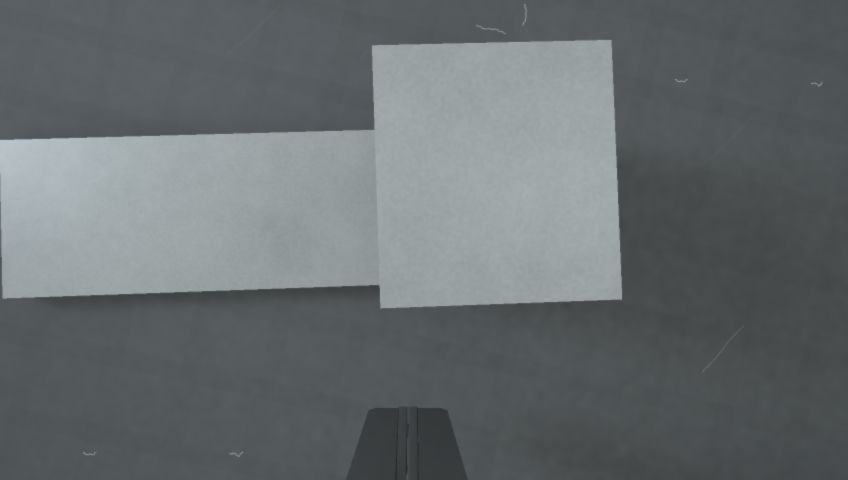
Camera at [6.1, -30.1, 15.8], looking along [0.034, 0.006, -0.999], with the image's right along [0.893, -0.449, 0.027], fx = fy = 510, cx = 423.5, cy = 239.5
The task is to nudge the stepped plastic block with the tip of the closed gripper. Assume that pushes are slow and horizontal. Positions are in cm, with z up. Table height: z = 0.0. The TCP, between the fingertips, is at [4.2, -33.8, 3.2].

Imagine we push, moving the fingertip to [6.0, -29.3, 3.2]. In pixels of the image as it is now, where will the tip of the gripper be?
[390, 220]

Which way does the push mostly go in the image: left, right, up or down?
up

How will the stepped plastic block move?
It slides along with almost no turn.

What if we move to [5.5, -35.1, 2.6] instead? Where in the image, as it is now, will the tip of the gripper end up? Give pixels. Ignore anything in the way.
[476, 432]

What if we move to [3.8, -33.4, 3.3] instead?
[383, 411]

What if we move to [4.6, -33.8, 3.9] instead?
[422, 422]

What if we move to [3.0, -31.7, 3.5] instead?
[325, 368]

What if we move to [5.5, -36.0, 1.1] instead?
[481, 441]
